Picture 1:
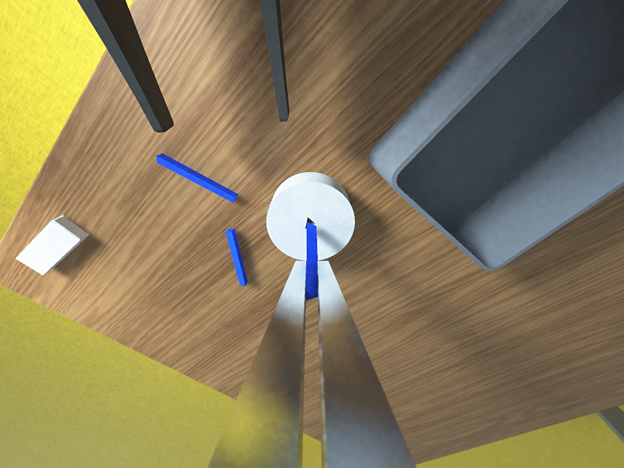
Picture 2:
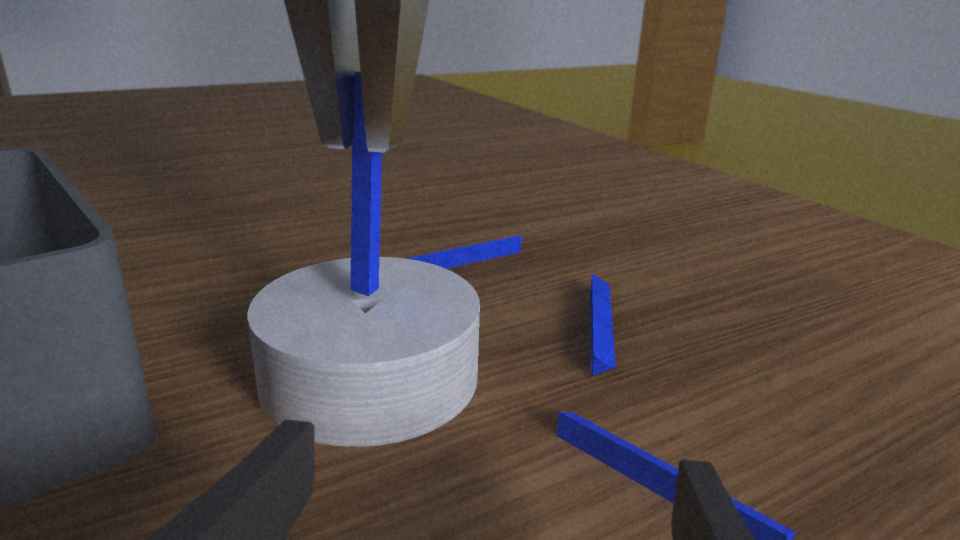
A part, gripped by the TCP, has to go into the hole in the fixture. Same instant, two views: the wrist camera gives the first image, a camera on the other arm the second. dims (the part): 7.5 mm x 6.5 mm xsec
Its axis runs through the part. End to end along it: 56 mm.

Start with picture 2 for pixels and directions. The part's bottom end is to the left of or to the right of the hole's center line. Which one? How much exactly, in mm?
0.0 mm

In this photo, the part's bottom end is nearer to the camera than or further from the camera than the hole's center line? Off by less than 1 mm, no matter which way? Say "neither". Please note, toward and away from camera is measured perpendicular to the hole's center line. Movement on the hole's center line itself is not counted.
neither

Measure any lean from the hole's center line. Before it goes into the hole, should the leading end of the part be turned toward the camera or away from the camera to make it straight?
away

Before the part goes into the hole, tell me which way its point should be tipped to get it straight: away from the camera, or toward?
Away

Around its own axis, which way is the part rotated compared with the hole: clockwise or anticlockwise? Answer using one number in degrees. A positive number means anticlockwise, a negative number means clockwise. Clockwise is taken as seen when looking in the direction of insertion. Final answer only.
12

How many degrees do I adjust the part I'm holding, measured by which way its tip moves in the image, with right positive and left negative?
4°

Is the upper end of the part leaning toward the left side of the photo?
No
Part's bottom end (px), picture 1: [310, 225]
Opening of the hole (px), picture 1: [310, 223]
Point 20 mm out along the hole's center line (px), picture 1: [310, 238]
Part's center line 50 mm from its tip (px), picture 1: [310, 287]
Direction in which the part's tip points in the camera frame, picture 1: [-0.01, -0.65, 0.76]
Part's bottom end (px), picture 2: [366, 292]
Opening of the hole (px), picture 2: [366, 303]
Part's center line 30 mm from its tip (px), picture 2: [368, 177]
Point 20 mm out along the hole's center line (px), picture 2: [363, 233]
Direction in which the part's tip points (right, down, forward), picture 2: [-0.06, 0.97, 0.24]
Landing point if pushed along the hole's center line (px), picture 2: [366, 304]
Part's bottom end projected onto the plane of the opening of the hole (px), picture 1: [310, 223]
